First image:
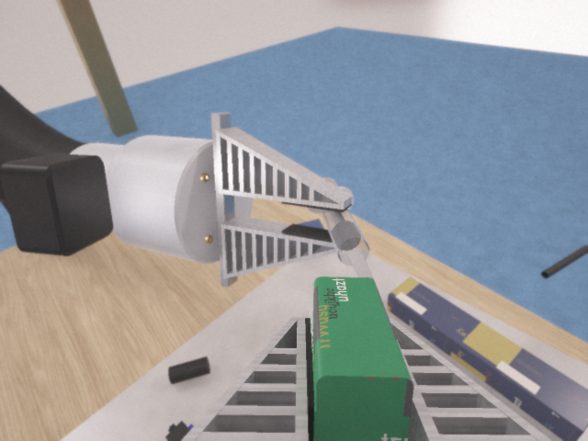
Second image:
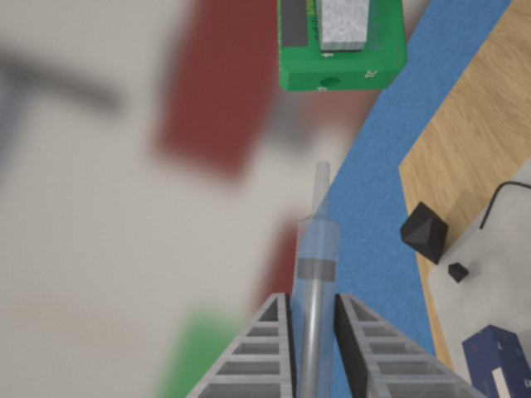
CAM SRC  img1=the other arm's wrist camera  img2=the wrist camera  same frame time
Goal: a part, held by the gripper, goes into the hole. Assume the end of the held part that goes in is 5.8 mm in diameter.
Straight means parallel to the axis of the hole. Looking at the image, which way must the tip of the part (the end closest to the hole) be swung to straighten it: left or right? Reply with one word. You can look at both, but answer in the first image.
left
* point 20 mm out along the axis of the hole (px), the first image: [337, 291]
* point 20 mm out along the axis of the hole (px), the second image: [333, 141]
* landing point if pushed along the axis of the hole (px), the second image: [320, 97]
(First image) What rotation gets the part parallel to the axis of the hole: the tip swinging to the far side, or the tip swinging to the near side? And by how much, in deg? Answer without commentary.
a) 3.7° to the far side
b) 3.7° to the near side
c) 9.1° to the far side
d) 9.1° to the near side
d
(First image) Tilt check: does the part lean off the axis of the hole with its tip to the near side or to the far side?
far side
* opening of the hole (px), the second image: [330, 82]
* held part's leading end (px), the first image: [367, 281]
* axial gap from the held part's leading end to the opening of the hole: 24.4 mm
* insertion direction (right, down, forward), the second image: [-0.02, -0.99, 0.16]
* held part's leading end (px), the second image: [323, 163]
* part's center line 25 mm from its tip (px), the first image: [351, 248]
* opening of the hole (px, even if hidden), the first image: [342, 323]
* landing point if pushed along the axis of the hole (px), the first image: [380, 319]
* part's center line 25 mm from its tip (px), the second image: [318, 234]
